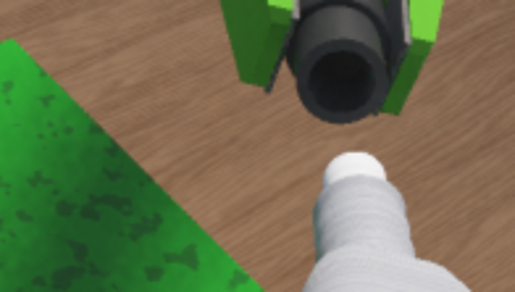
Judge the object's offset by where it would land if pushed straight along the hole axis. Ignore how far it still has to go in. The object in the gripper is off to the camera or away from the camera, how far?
Away from the camera, 10.4 mm.

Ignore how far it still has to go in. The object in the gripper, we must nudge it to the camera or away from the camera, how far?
To the camera, 10.4 mm.

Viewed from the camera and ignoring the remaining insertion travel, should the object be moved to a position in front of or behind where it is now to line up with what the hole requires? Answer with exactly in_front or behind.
in_front
